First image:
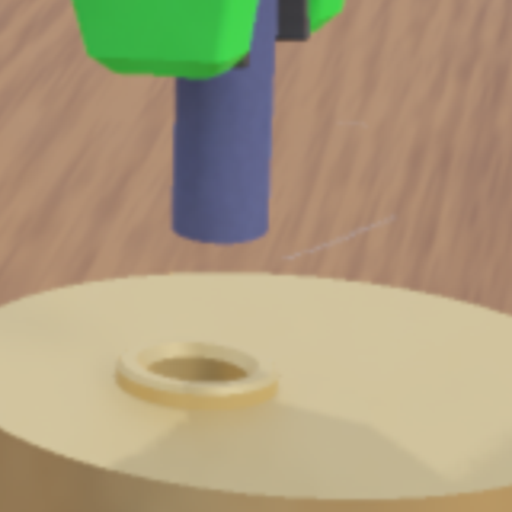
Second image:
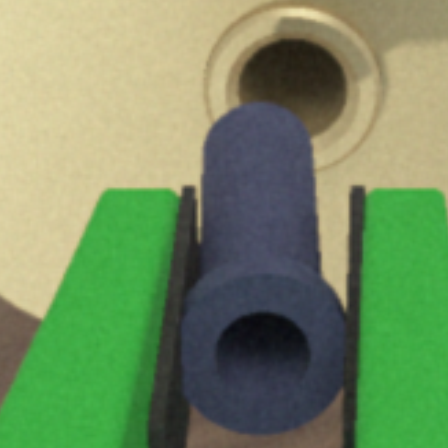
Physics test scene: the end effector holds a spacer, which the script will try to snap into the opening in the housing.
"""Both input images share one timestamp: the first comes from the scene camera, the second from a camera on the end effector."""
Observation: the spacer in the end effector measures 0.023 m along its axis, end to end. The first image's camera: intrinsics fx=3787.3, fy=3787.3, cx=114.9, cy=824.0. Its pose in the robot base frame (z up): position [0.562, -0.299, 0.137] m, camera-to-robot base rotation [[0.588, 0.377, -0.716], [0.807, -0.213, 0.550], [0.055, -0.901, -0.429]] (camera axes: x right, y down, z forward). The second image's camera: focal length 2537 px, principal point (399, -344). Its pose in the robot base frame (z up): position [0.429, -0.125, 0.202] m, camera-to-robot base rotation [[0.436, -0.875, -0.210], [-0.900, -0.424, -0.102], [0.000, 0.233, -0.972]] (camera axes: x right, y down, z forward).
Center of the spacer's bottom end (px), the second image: (257, 154)
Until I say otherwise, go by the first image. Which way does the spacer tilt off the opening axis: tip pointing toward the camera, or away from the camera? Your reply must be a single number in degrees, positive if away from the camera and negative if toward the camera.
+3.2
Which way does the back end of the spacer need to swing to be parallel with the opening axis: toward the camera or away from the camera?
Away
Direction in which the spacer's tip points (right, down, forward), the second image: [-0.06, -0.24, 0.97]
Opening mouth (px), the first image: (197, 362)
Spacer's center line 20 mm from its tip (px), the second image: (261, 323)
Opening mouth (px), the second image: (292, 94)
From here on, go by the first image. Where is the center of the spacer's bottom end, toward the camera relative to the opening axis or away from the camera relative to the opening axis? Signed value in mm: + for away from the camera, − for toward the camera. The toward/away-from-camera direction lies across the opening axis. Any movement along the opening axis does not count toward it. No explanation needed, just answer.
+1.4
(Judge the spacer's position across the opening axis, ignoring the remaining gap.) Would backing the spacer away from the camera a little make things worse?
Yes
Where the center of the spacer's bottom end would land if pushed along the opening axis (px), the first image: (210, 356)
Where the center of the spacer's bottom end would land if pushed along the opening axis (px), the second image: (265, 92)
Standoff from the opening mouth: 9.1 mm
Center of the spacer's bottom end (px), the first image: (219, 227)
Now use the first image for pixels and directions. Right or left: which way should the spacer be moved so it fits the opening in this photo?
left
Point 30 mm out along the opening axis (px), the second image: (268, 332)
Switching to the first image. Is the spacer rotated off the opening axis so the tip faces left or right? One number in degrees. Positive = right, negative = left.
+2.0
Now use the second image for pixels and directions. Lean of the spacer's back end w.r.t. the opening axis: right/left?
Right
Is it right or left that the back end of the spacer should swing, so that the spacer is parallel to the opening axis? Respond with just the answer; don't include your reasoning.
Left
